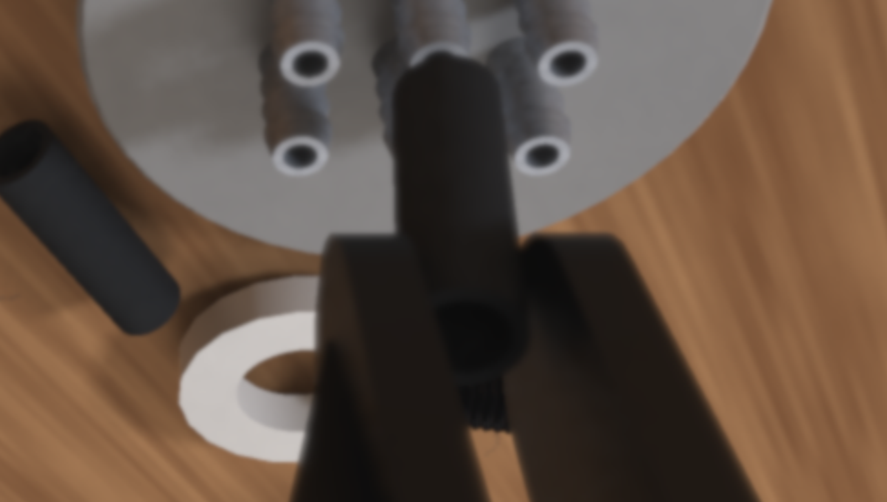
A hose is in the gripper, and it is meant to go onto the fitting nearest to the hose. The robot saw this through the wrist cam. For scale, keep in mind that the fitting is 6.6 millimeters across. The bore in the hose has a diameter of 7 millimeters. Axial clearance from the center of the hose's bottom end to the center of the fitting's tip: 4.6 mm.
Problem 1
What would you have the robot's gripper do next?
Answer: Swing the hose's back end 4 degrees right and 10 degrees farther from the camera, pivoting on its leading end. Then slide it straight on.
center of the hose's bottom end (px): [446, 98]
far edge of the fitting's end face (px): [443, 84]
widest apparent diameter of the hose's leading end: 109 px
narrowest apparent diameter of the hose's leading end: 89 px
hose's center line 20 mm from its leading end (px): [456, 244]
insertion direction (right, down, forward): [-0.02, -0.75, 0.66]
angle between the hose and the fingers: 8 degrees
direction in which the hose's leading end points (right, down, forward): [0.10, -0.64, 0.76]
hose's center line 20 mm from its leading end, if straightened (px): [481, 274]
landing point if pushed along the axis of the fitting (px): [438, 62]
